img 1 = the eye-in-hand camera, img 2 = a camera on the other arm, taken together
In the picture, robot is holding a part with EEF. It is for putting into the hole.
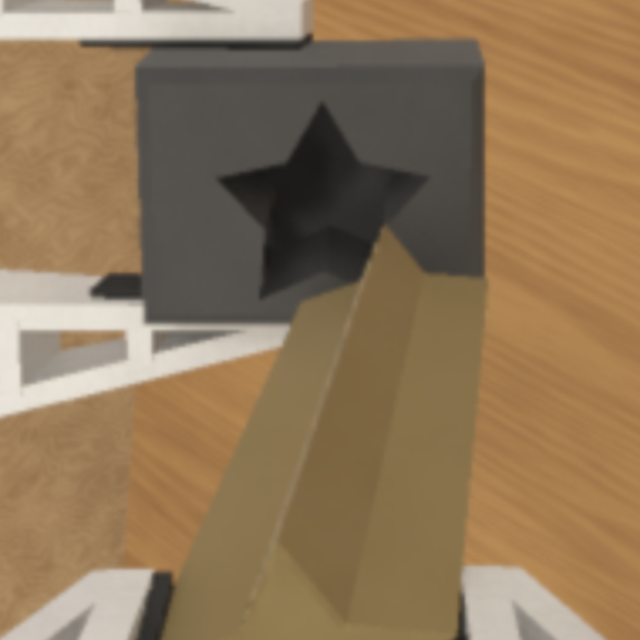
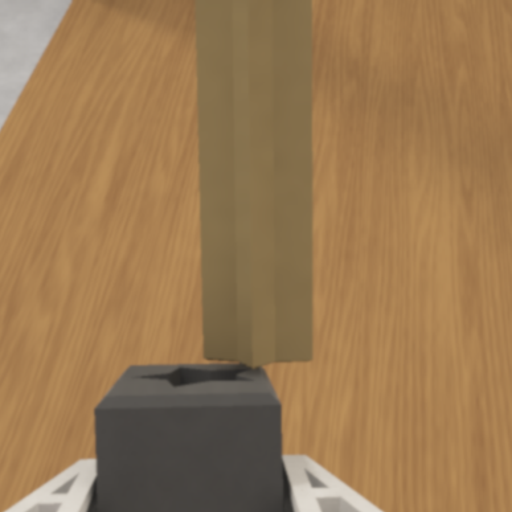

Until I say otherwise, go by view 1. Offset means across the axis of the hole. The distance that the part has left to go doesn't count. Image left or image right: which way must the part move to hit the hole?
Image left

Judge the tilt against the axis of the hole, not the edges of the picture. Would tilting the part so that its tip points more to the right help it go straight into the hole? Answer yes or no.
no

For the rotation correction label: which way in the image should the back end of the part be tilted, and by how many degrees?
Right, 4.2°

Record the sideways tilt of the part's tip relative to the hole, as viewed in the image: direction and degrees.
Right, 4.2°

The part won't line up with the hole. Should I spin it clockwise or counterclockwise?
Spin it 8.1° clockwise.

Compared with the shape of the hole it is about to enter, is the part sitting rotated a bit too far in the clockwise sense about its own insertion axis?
No

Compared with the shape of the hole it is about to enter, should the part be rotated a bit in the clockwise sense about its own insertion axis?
Yes

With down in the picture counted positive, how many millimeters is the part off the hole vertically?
13.1 mm

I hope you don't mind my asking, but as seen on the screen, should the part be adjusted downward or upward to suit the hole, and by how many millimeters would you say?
Upward, 13.1 mm

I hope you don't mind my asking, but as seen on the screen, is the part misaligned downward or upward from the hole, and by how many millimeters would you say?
Downward, 13.1 mm
